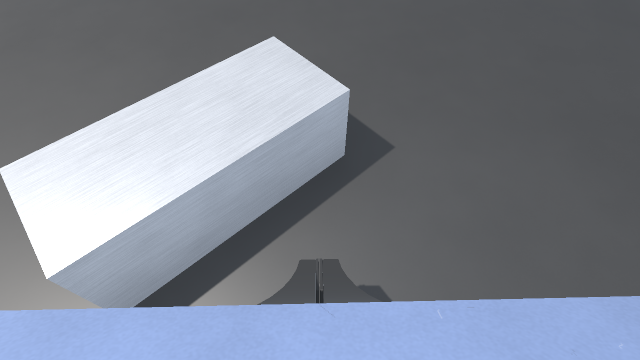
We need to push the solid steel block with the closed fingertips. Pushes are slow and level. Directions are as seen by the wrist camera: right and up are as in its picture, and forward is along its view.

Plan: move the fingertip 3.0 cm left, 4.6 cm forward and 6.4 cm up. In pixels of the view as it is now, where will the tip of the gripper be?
(260, 116)

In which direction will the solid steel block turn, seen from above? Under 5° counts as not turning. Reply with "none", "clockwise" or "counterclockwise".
counterclockwise
